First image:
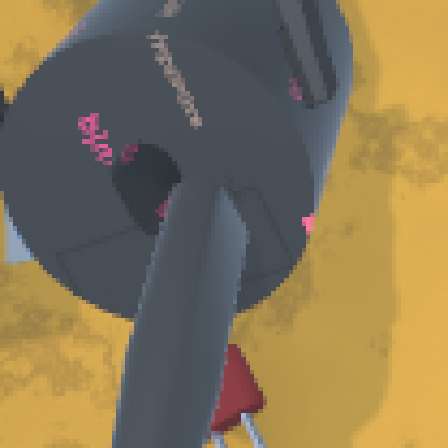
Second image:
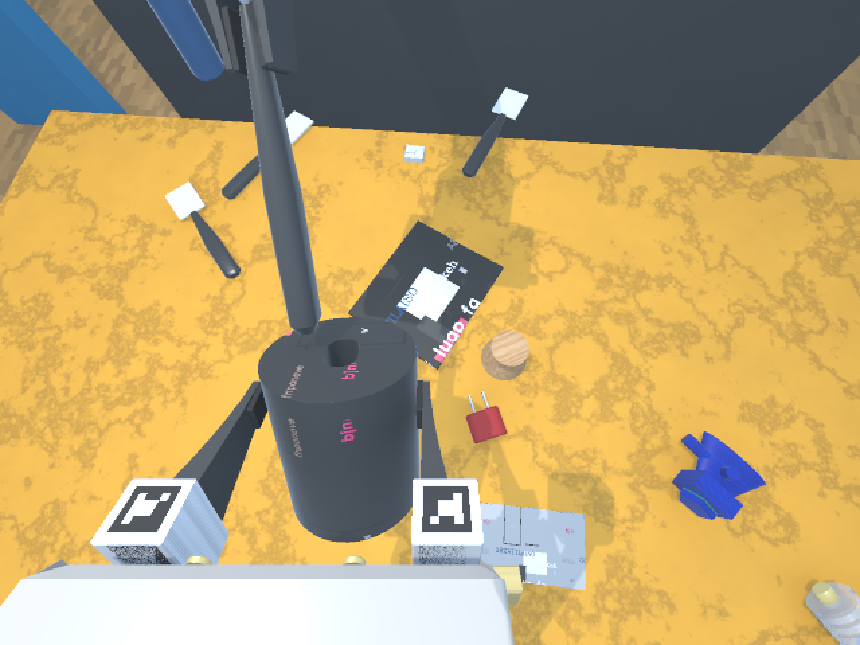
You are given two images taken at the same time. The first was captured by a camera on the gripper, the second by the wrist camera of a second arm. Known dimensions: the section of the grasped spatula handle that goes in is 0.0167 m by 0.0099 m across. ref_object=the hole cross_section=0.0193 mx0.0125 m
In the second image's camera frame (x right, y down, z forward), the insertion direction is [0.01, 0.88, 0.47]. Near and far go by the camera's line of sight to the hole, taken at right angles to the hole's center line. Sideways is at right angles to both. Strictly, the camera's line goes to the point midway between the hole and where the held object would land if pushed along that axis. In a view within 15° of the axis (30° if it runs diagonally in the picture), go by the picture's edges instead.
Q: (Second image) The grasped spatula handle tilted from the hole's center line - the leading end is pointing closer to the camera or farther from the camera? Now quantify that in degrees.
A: closer, 6.3°

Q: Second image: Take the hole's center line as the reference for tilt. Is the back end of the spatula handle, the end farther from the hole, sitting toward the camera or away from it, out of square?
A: Away from it

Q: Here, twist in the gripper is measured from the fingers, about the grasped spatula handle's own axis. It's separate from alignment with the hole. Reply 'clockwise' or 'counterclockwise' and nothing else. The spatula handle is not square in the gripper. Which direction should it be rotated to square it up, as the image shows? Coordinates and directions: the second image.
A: clockwise

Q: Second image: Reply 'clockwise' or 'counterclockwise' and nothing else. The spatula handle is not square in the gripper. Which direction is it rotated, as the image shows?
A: counterclockwise

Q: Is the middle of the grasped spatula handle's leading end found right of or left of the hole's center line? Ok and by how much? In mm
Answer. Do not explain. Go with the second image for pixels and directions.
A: left, 11 mm

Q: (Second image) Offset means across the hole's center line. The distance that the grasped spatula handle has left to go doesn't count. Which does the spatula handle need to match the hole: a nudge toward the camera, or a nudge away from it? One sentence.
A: It needs a nudge toward the camera.
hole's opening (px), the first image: (153, 191)
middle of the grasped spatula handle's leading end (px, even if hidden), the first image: (211, 206)
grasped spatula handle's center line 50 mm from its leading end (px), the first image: (170, 387)
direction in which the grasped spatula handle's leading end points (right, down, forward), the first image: [-0.02, -0.58, 0.82]
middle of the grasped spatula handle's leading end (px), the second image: (307, 329)
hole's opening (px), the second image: (342, 352)
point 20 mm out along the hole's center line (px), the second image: (335, 304)
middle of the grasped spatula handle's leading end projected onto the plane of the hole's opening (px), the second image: (311, 348)
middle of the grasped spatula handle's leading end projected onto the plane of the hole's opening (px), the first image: (221, 185)

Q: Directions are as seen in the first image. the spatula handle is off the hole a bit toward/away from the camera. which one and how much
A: toward, 7 mm

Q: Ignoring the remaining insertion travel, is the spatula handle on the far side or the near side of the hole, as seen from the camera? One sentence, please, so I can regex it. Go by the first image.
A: It is on the near side.

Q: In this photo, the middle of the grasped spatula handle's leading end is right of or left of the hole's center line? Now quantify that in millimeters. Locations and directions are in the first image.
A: right, 10 mm
